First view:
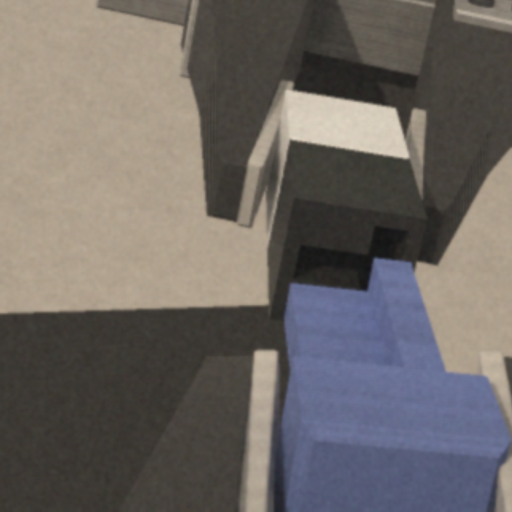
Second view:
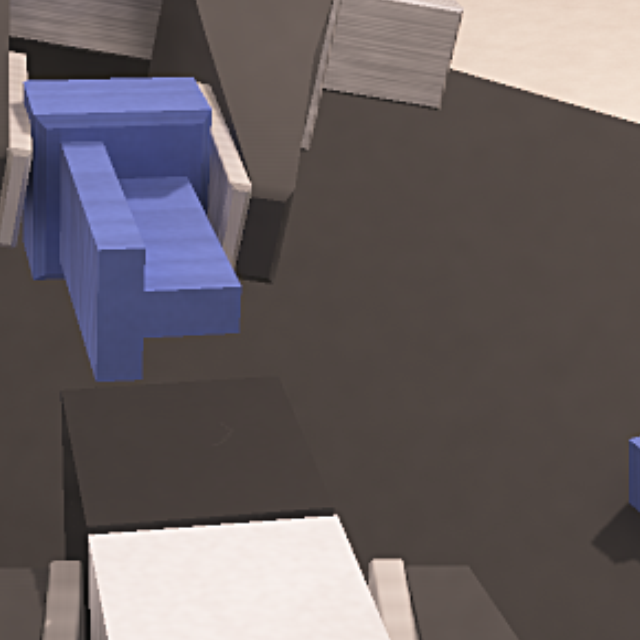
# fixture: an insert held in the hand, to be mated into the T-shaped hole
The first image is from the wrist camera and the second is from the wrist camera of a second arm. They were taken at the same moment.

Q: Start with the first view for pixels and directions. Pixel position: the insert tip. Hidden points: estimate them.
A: (344, 308)
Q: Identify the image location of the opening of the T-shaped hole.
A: (347, 269)
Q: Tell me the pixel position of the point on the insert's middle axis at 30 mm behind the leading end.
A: (381, 485)
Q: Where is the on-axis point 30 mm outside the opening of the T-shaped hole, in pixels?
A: (368, 414)
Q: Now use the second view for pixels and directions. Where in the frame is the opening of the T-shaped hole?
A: (170, 478)
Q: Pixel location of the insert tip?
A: (169, 313)
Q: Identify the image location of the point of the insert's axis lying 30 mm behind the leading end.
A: (114, 176)
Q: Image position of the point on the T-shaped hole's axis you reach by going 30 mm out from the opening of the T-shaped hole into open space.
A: (122, 304)
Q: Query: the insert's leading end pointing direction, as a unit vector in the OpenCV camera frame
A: [0.20, 0.38, -0.90]
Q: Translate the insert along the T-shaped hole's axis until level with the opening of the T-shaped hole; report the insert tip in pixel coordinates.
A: (204, 421)
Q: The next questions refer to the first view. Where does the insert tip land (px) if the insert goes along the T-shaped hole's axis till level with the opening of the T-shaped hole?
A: (334, 231)
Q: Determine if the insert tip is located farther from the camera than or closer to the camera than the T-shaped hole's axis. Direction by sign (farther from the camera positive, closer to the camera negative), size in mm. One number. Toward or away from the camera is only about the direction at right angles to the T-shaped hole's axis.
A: -5
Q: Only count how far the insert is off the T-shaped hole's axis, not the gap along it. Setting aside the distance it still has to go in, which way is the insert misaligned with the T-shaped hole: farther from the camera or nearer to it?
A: Nearer
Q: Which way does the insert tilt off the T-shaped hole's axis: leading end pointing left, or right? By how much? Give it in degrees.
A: left, 2.0°
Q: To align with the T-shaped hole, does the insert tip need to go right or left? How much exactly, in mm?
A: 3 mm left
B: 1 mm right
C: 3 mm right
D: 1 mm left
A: B
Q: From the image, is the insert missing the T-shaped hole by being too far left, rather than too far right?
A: Yes
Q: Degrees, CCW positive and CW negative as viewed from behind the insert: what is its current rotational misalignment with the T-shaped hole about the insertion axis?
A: 1.6°
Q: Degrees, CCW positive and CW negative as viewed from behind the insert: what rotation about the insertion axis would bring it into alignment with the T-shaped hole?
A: -1.6°
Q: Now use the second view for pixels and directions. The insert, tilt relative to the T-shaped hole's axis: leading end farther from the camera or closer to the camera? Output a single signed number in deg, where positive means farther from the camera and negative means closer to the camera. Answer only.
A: 1.0
